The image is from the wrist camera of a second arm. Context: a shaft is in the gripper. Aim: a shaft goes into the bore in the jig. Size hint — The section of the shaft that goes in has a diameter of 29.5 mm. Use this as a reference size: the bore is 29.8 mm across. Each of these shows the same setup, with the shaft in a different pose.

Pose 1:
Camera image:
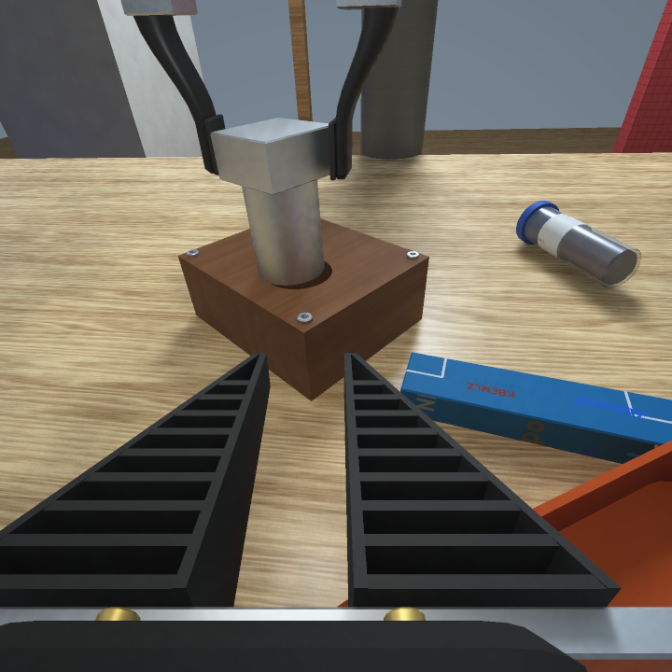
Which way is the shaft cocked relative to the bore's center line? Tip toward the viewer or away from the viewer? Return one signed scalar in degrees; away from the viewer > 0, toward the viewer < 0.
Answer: 0
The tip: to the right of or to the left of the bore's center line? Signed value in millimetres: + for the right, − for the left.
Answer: -3.2
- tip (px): [291, 268]

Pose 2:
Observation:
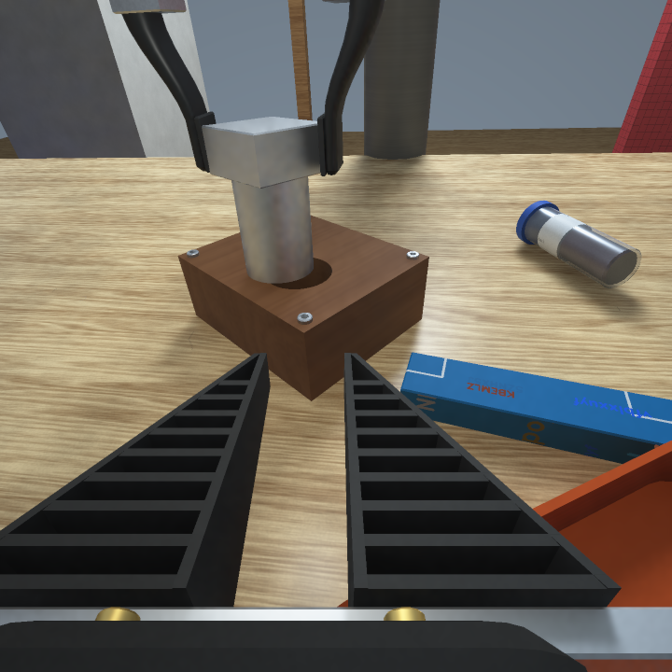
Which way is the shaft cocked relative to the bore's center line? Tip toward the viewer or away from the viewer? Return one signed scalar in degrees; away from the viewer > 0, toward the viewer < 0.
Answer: -3
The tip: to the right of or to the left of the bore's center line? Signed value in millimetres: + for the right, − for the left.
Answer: -8.0
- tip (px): [280, 267]

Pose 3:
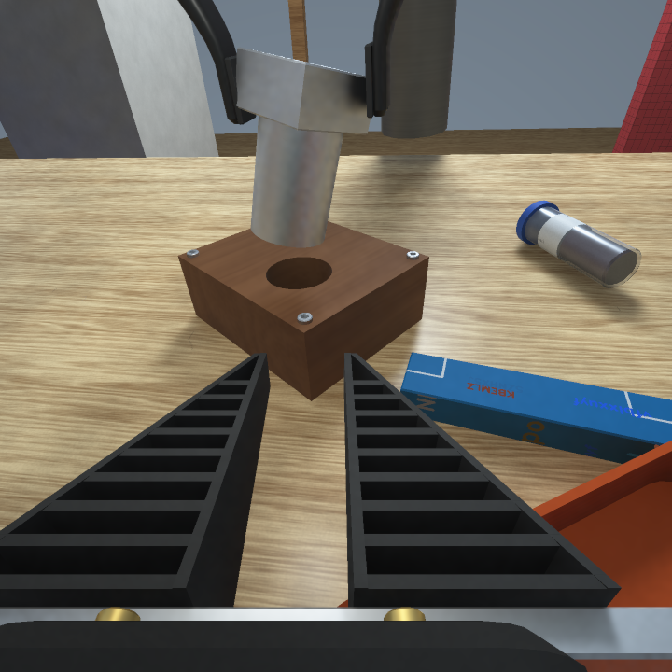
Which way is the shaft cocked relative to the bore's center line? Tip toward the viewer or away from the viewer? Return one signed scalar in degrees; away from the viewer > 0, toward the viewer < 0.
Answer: -2
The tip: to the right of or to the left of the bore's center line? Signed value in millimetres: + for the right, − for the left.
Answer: -2.7
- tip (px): [288, 232]
